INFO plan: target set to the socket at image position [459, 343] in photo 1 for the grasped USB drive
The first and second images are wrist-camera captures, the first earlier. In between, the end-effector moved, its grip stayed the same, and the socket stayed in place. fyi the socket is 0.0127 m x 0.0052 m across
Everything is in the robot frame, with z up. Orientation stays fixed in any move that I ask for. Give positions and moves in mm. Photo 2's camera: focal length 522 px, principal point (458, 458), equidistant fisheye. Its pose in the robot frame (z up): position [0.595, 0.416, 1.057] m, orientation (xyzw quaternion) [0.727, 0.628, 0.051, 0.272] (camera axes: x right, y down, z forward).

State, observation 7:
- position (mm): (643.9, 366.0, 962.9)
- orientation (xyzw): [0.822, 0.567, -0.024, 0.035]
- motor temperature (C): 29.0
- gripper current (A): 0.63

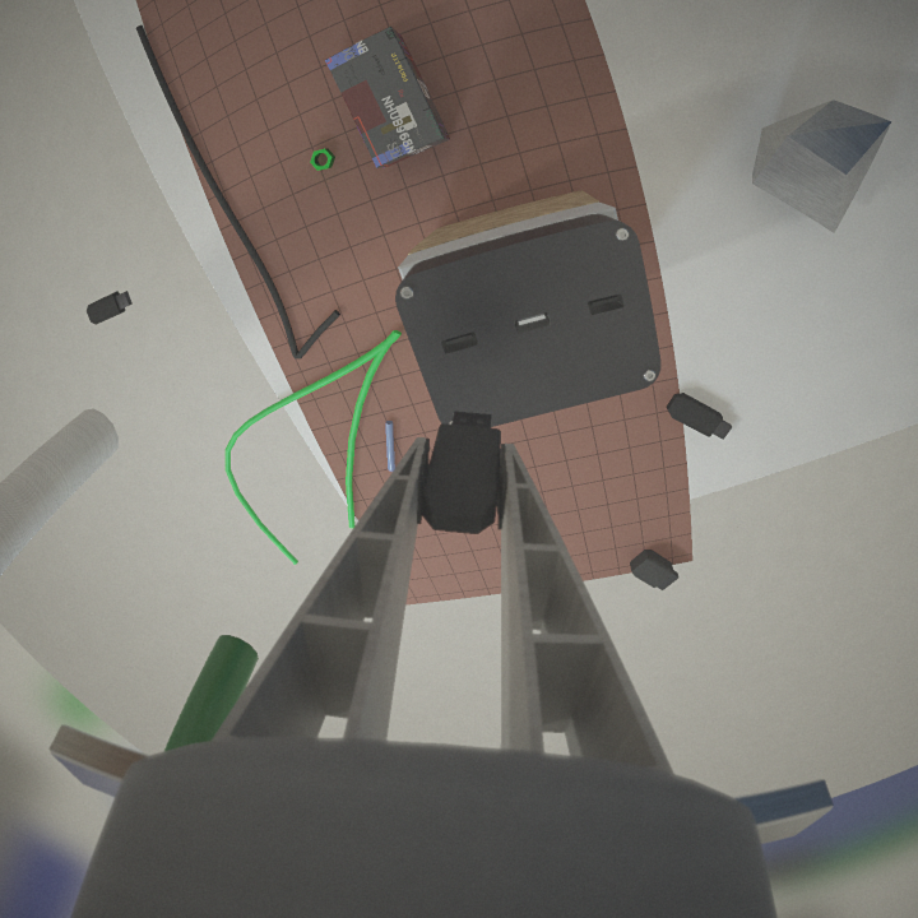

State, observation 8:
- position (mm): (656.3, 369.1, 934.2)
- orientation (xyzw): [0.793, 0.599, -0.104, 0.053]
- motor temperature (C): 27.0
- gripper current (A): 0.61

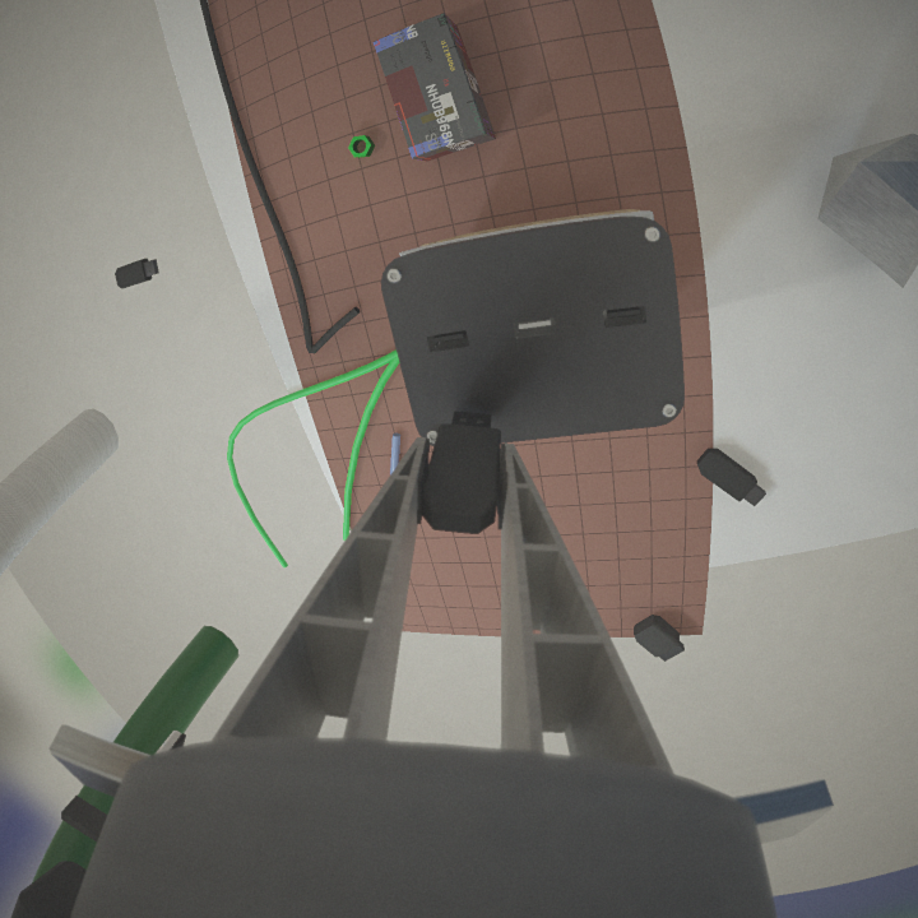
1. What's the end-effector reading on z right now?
934.2
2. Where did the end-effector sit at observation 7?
(643.9, 366.0, 962.9)
